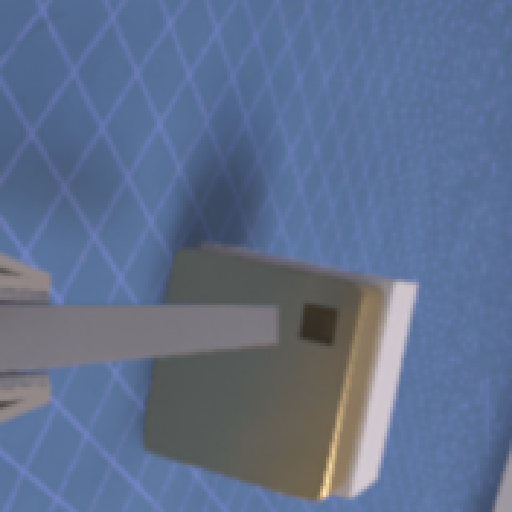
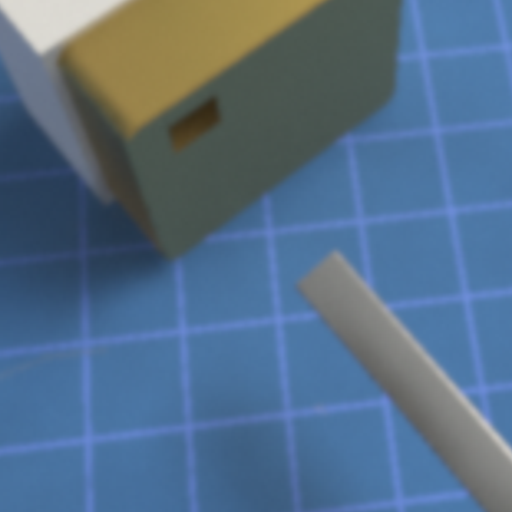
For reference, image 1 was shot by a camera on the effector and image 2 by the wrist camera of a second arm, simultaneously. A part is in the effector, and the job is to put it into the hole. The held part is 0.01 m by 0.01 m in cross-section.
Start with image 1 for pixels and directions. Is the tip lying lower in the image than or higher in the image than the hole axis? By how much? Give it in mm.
Higher, 0.9 mm
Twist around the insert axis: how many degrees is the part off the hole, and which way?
12°, counterclockwise
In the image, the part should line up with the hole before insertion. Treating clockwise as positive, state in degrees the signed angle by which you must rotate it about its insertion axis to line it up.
+12°
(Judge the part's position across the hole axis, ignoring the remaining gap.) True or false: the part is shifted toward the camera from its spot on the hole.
False
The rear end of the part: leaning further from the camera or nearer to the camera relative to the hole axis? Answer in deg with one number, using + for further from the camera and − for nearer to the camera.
-1
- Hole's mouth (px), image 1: (318,324)
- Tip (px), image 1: (260,325)
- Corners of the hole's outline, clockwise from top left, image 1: (304,302), (339,309), (332,346), (297,338)
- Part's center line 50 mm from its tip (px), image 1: (170,329)
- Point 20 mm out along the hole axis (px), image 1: (294,326)
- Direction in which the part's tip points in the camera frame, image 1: [0.29, -0.03, 0.96]
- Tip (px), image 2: (320,274)
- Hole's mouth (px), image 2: (195,124)
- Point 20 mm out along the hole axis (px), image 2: (259,198)
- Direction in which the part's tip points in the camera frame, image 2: [-0.64, -0.68, 0.36]
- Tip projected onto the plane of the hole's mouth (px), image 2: (196,131)
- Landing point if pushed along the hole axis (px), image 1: (309,321)
